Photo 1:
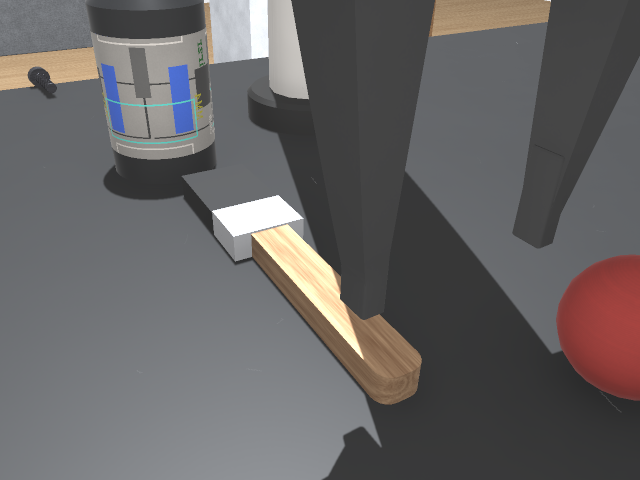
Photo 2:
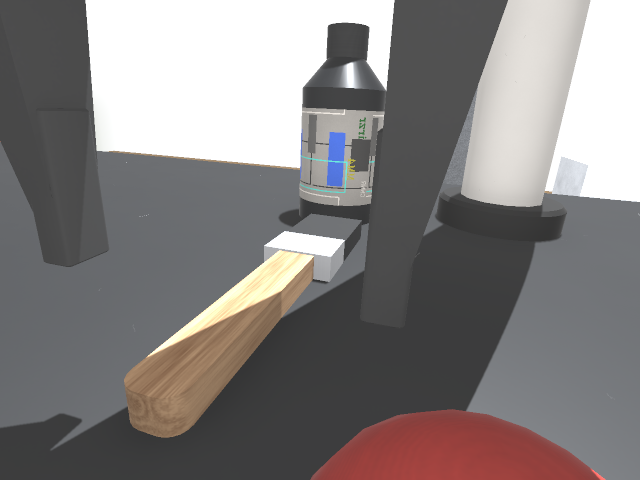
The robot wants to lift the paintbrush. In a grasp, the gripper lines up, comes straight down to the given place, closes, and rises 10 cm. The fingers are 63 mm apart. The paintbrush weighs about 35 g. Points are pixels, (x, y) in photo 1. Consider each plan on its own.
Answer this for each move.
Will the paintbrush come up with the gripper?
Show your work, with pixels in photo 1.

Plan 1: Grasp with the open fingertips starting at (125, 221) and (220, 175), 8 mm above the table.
Way in: a finger hits the paintbrush at (236, 168).
Answer: No.

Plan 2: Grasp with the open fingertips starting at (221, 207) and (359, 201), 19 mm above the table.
Way in: clear.
Between the pads: nothing. They close 6 mm short of it.
Answer: No.
